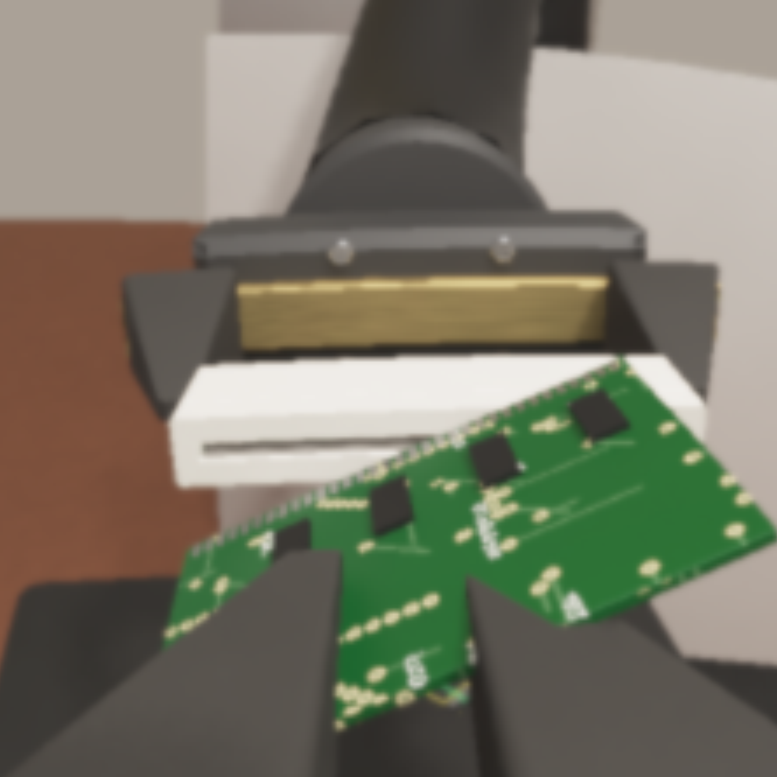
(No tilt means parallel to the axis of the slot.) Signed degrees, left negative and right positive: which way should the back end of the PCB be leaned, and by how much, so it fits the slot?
-3°
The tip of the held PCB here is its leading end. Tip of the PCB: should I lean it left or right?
Right.
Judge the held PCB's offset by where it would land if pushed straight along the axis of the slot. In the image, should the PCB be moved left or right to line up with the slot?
Right
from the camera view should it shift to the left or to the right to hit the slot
to the right
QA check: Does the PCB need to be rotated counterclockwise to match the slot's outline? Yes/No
No
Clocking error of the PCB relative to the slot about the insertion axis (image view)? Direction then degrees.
CCW 23 deg
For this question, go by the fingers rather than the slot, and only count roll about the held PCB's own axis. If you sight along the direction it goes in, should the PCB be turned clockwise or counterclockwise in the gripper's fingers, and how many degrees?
Clockwise, 23 degrees
